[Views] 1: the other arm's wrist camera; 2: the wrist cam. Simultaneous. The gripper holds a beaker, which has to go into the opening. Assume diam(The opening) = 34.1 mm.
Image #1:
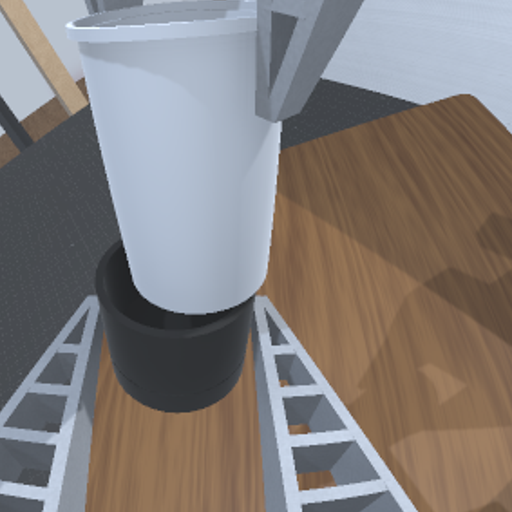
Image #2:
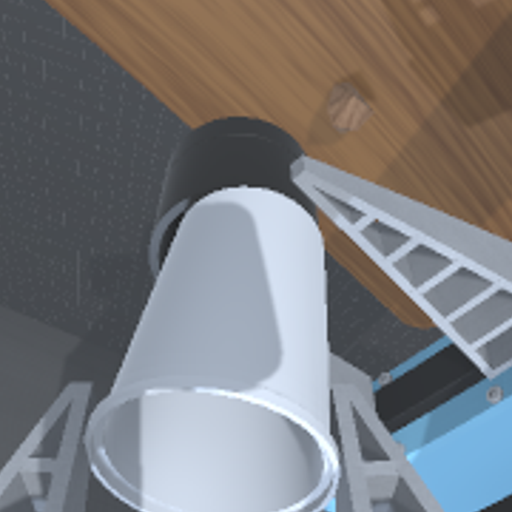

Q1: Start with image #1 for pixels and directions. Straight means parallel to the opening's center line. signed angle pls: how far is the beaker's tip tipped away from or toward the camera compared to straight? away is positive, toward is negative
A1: -4°
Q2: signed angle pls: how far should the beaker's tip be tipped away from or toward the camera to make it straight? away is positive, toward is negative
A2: +4°
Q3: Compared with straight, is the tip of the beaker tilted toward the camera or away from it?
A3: The tip is tilted 4° toward the camera.
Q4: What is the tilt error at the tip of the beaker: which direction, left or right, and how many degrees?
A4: Right, 4°
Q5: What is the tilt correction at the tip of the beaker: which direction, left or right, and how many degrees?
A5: Left, 4°
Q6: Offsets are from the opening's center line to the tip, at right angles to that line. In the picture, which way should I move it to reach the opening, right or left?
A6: left
